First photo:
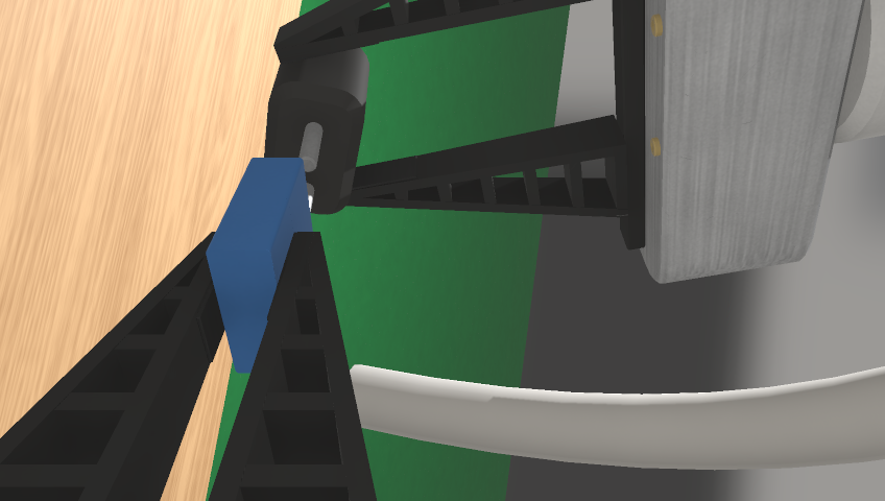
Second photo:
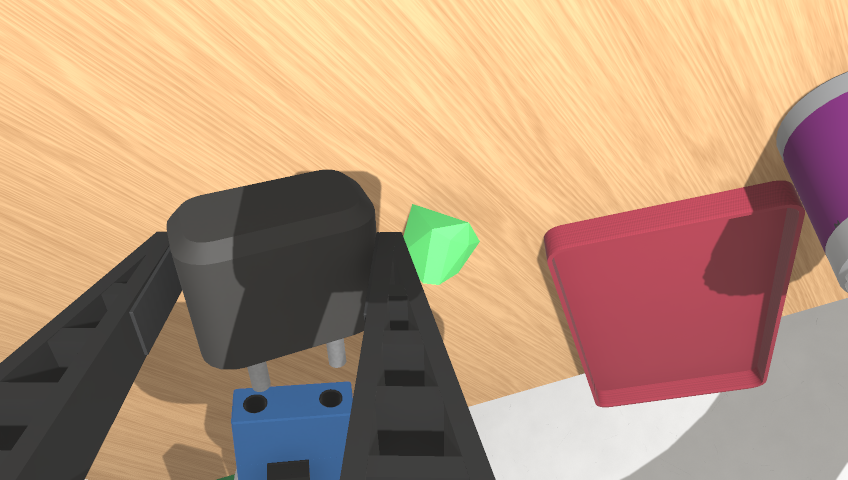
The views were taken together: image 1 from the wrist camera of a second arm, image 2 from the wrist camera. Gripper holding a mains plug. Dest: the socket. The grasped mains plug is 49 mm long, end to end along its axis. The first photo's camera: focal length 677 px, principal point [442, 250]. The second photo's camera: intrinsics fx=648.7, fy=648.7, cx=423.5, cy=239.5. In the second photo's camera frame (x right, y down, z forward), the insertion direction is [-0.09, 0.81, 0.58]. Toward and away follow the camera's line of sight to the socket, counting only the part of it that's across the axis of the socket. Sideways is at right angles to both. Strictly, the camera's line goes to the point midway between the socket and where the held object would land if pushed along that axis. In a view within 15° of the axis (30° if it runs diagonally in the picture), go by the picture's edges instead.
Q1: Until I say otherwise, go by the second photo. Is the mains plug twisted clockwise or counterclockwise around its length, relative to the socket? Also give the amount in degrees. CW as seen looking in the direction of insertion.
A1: counterclockwise, 13°
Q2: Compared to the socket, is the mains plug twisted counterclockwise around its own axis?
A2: yes
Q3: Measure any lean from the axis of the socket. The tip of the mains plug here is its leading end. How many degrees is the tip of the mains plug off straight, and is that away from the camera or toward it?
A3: 2°, toward the camera
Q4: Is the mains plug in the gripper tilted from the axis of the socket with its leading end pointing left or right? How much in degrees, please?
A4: right, 6°
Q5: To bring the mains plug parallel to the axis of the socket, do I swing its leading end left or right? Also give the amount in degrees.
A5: left, 6°
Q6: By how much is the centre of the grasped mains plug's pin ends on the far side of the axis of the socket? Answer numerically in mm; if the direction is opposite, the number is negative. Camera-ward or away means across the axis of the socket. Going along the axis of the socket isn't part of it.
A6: -1.6
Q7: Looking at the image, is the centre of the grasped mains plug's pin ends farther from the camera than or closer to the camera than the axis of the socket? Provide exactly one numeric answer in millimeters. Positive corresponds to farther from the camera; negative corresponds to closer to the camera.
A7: -1.6
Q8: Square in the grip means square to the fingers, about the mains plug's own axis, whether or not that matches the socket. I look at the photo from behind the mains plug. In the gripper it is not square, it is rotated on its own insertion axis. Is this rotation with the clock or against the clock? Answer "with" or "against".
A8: against
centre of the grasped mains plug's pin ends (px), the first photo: [302, 197]
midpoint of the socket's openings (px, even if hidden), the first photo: [286, 216]
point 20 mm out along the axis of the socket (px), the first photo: [301, 173]
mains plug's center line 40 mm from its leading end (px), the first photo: [319, 112]
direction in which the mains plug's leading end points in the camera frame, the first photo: [0.04, 0.67, -0.74]
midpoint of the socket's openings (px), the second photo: [293, 400]
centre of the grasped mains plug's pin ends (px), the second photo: [300, 374]
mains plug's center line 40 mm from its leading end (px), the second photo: [276, 240]
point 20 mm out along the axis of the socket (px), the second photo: [291, 345]
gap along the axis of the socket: 11.4 mm
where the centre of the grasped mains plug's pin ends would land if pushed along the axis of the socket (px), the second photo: [301, 405]
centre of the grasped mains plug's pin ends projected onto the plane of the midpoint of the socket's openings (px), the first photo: [294, 223]
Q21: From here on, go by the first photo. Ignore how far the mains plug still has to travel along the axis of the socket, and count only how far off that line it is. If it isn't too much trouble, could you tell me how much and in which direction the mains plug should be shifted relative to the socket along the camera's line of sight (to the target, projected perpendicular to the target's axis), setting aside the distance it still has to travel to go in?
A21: 1.2 mm toward the camera
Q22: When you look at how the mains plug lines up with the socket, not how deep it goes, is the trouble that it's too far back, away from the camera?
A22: Yes
